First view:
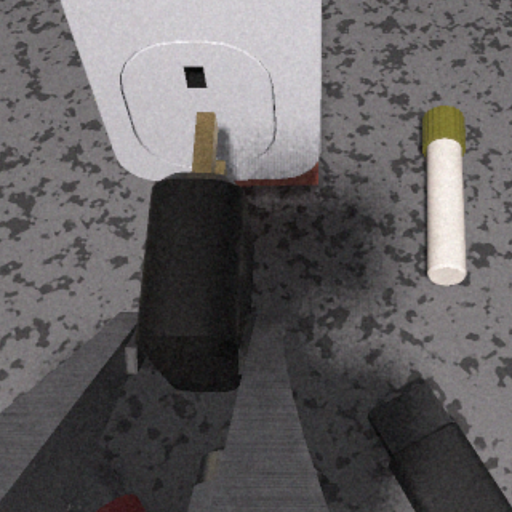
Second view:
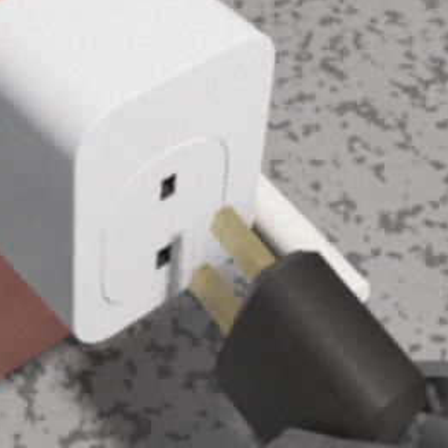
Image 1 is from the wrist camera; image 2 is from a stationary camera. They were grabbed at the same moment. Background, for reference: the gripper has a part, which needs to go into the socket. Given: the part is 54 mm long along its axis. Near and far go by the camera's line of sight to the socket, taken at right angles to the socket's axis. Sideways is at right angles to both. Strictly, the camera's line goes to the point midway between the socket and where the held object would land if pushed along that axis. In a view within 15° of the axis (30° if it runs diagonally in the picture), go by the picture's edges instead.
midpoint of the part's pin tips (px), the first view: [213, 142]
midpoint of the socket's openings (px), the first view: [201, 110]
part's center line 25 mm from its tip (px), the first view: [205, 242]
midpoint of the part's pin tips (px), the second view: [207, 244]
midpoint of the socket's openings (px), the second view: [165, 222]
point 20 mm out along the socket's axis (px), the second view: [227, 280]
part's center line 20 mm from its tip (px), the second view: [265, 318]
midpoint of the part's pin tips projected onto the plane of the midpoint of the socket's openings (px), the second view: [177, 216]
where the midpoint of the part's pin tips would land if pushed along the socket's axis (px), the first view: [215, 111]
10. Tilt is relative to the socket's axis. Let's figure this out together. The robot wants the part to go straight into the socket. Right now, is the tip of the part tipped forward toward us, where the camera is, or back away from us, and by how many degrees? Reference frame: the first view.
Forward toward us, 12 degrees.
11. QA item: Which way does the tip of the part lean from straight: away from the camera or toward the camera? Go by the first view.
The tip leans 12° toward the camera.
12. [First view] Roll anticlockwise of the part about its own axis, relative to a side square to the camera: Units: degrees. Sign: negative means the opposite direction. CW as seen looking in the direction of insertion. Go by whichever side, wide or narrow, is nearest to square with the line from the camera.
+8
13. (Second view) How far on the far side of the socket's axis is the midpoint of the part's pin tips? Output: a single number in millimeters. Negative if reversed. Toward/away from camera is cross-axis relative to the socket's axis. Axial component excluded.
+1.9
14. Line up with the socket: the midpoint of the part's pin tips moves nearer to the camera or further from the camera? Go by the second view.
nearer
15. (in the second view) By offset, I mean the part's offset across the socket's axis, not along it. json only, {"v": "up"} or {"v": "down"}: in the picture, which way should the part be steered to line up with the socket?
{"v": "down"}
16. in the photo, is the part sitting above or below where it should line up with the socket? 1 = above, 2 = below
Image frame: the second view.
1
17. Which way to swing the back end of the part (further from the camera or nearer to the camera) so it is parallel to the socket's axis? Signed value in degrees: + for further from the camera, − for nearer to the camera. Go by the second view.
-9
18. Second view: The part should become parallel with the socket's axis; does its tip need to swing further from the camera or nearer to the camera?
further
